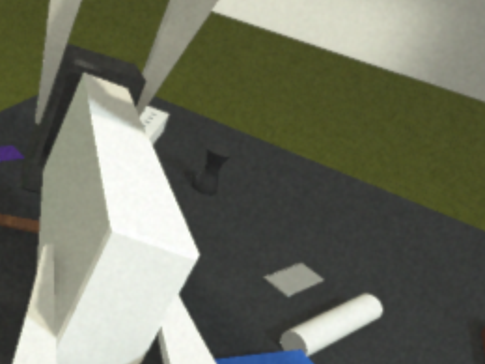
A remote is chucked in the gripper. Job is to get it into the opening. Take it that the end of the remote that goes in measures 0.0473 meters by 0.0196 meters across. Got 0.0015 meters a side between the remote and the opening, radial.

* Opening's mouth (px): [75, 126]
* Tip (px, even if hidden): [84, 130]
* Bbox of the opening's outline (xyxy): [37, 71, 115, 178]
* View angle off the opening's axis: 19.5°
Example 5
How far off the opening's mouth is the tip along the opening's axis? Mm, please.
Hard to tell at this size: about 20 to 49 mm. A closer look would settle it.
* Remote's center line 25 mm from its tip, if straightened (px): [88, 151]
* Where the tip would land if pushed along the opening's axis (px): [80, 109]
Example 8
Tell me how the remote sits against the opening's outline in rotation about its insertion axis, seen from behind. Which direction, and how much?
Clockwise, 3.2 degrees
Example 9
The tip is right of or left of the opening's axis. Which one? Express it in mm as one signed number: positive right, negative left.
3.6
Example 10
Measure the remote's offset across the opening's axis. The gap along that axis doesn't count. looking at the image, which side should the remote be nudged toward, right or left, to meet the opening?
left
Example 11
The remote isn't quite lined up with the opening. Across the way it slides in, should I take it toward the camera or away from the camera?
away
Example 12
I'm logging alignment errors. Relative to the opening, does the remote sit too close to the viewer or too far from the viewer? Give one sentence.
It sits too close to the viewer.
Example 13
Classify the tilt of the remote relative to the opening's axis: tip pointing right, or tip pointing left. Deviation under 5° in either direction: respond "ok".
ok
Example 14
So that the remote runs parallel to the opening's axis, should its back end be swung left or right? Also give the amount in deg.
1.2° right
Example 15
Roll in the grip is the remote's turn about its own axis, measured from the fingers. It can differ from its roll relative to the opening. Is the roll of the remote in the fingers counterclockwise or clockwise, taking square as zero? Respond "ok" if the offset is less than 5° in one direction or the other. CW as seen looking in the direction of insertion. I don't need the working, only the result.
Clockwise
